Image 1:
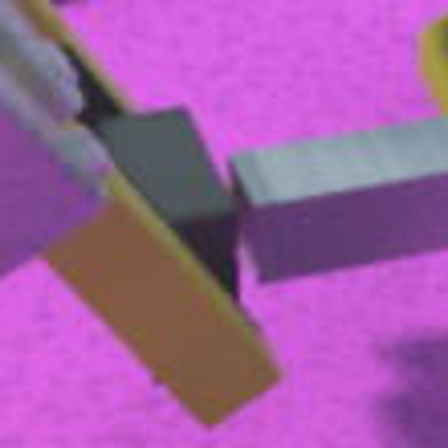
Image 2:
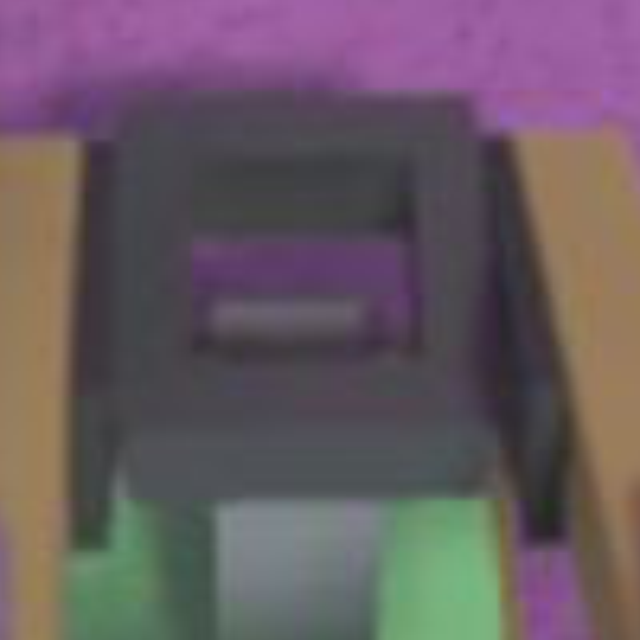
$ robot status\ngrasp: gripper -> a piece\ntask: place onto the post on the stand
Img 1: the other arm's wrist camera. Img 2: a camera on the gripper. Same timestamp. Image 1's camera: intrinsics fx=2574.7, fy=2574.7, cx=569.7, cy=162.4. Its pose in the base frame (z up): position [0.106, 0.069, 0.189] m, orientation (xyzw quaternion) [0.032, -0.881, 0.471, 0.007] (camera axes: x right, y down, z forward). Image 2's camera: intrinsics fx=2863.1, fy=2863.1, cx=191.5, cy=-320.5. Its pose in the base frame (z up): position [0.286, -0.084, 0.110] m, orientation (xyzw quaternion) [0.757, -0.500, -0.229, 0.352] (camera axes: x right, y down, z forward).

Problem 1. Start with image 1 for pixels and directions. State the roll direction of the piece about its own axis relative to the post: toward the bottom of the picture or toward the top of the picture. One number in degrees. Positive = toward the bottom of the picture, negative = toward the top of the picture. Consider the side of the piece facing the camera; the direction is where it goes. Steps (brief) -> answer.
Across its leading end, its midline runs from (211, 152) to (218, 315)
Matched to the post, that would run from (211, 152) to (218, 315)
So it's rolled about 0°
So: 0
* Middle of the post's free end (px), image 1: (242, 219)
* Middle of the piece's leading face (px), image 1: (214, 235)
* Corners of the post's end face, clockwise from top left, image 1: (228, 153), (254, 206), (257, 286), (231, 232)
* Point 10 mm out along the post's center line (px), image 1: (149, 236)
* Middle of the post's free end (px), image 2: (301, 381)
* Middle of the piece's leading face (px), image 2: (300, 335)
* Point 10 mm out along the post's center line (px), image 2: (303, 300)
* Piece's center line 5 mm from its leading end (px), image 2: (301, 294)
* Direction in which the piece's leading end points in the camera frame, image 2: [0.02, 0.65, 0.76]
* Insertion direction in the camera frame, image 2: [0.02, 0.65, 0.76]
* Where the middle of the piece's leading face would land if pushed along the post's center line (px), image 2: (299, 359)
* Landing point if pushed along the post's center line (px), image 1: (243, 230)
